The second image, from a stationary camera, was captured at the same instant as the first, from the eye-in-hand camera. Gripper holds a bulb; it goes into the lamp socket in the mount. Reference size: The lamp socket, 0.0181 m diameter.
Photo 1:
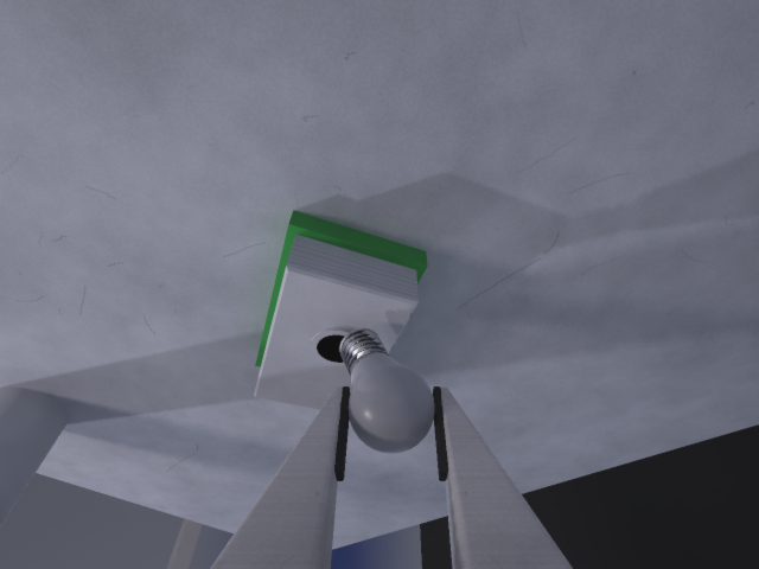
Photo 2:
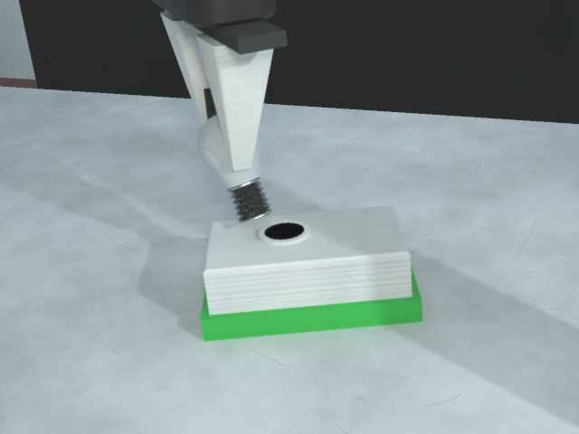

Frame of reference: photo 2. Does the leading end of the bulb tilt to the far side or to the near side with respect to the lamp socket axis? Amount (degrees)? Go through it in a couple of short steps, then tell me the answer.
If it were straight, the bulb would be seen about 66° from end-on
It's seen about 85° from end-on
Its back end leans 85 - 66 = 19° to the far side, so its leading end points to the near side
So: near side, 19°

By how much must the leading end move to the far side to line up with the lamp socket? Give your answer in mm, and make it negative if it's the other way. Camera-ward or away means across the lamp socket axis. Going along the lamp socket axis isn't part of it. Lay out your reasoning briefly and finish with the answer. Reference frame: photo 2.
Photo 2: leading end at (256, 217), lamp socket at (284, 231)
Photo 1: leading end at (358, 344), lamp socket at (337, 349)
Let g be the gap along the axis, d the offset away from photo 2's camera, and s the offset to the right in photo 2
s ≈ -11.8 mm
In photo 2 it looks 7.3 mm out along the axis: 0.91 g + 0.42 d + 0.01 s = 7.3
In photo 1 it looks 8.0 mm across the axis (right is positive): 0.99 d - 0.14 s = 8.0
Solving: g = 5.2 mm, d = 6.4 mm
So: -6.4

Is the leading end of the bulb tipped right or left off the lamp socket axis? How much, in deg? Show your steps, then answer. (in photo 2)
Leading end at (256, 217)
30 mm back along its center line: (232, 155)
If it were straight, that would be at (249, 155)
The difference has a component of 17.0 px left
At about 2.25 px/mm, that's 17.0 / 2.25 = 7.6 mm
Its back end leans asin(7.6 / 30) = 15° that way, so its leading end points right
So: right, 15°

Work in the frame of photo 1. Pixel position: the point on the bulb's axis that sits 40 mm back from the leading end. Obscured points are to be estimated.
(396, 417)

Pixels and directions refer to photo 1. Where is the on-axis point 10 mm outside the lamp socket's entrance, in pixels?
(335, 368)

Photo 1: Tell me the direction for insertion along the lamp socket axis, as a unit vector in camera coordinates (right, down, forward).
[0.00, -0.68, 0.74]

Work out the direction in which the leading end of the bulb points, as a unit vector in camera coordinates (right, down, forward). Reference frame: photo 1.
[-0.37, -0.51, 0.77]

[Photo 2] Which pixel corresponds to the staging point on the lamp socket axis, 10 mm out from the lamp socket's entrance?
(282, 210)

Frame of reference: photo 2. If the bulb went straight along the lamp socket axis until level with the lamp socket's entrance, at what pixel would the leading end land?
(257, 228)

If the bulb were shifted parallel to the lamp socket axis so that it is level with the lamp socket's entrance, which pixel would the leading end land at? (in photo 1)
(359, 334)

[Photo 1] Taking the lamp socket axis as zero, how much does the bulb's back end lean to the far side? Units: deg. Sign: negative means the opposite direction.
-12

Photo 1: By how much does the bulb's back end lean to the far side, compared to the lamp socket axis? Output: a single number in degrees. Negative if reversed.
-12

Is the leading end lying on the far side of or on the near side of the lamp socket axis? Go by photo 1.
near side

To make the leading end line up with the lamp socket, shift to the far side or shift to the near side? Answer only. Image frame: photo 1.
far side
